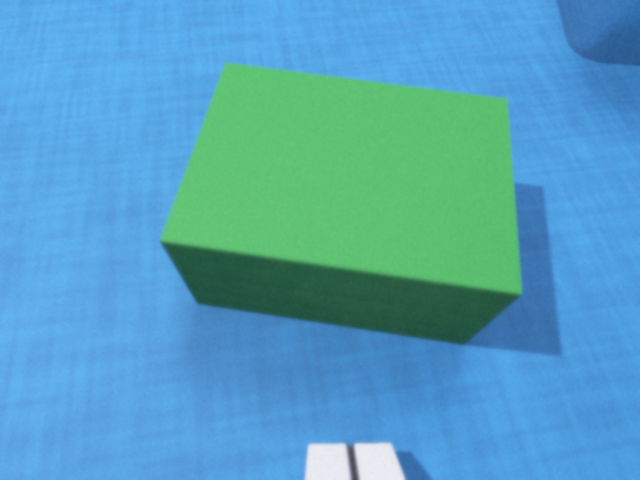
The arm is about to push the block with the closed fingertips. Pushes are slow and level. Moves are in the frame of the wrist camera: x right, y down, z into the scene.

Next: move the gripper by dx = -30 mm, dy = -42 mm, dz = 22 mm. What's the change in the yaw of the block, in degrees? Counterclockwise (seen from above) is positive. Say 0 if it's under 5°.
-19
